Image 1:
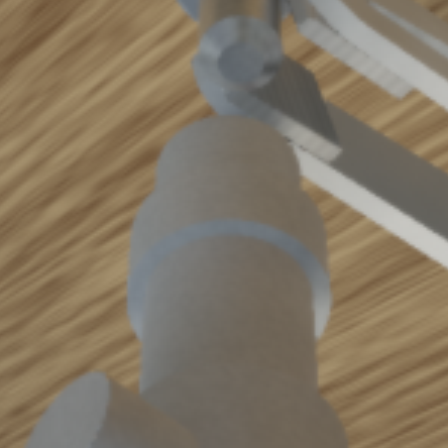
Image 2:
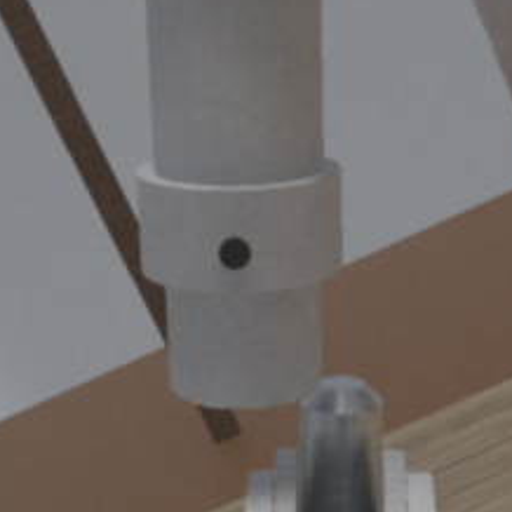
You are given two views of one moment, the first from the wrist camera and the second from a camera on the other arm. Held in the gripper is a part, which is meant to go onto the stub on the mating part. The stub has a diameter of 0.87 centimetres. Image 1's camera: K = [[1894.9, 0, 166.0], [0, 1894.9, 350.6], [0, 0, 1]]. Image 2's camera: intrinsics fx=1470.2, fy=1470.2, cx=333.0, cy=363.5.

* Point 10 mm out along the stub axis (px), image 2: (343, 291)
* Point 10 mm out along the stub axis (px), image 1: (241, 113)
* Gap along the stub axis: 2.2 mm

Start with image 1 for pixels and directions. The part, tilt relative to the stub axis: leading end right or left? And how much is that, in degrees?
0°
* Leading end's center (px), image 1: (228, 175)
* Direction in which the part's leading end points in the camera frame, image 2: [0.01, 0.95, 0.32]
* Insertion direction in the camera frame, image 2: [-0.01, 0.95, 0.31]
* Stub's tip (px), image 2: (341, 383)
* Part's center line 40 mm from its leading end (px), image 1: (229, 428)

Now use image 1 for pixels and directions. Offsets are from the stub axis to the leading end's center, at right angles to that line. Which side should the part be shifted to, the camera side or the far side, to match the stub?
The camera side, 11.9 mm.

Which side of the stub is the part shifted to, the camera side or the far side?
The far side, 11.9 mm.
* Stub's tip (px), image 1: (240, 63)
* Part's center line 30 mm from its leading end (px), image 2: (236, 83)
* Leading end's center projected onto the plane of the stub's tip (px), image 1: (228, 163)

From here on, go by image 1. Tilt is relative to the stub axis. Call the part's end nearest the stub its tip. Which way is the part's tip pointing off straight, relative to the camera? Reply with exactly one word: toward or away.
toward

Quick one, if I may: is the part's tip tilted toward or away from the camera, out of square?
Toward
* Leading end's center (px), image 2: (246, 383)
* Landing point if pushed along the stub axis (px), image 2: (246, 404)

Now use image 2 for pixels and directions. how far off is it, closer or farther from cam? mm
closer, 6.9 mm
